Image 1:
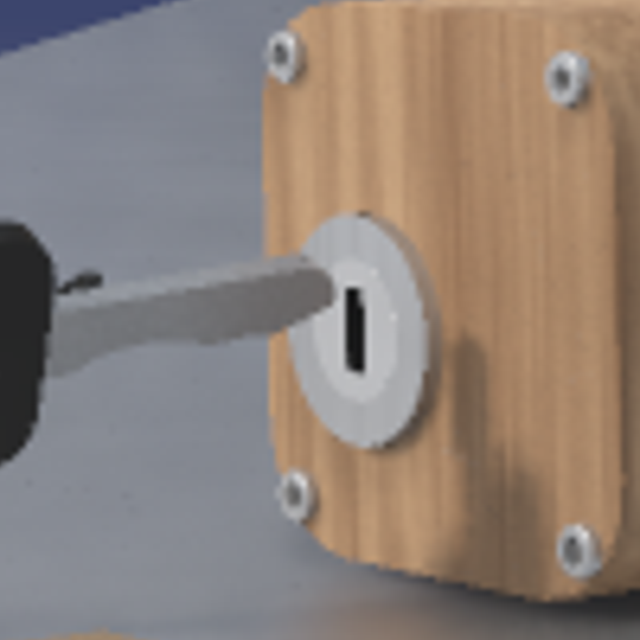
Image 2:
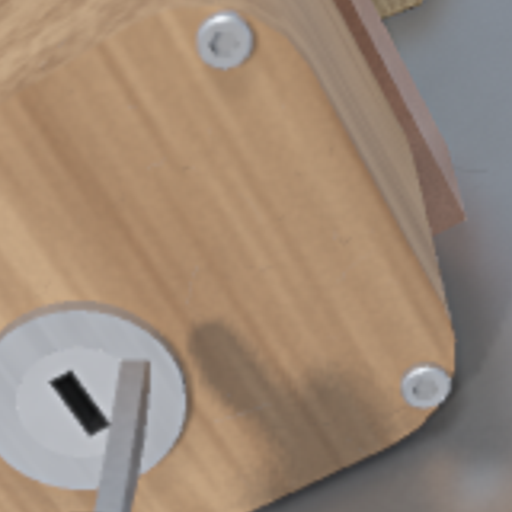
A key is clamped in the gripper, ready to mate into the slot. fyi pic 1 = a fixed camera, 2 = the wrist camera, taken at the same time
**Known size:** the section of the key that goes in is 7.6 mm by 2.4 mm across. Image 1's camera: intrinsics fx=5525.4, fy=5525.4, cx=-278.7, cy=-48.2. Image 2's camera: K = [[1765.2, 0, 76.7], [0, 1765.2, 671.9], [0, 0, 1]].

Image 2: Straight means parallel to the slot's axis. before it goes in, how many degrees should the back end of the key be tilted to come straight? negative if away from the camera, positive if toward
+9°
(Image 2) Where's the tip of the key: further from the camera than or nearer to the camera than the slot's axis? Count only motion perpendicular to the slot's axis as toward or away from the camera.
Nearer
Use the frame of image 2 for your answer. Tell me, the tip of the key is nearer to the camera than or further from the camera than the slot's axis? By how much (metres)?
Nearer, 0.0111 m
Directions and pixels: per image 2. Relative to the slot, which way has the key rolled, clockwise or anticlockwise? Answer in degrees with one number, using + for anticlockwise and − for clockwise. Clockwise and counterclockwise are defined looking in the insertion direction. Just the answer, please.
-30
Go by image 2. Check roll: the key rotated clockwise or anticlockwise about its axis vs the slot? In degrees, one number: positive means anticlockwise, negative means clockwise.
-30
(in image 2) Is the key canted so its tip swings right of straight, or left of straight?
Right
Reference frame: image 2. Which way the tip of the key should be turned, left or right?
It should be turned to the left.
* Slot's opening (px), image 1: (355, 330)
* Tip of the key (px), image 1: (329, 287)
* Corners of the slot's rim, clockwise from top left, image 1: (345, 287), (363, 289), (365, 374), (347, 371)
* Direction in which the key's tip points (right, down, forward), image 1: [0.93, -0.14, 0.34]
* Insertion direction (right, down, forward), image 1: [0.87, -0.06, 0.49]
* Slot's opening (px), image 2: (80, 403)
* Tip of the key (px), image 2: (138, 369)
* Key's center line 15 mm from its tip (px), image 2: (120, 477)
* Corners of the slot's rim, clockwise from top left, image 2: (48, 381), (71, 369), (112, 425), (89, 437)
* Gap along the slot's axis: 0.0108 m
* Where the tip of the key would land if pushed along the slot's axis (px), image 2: (140, 313)
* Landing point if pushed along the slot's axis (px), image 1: (423, 277)
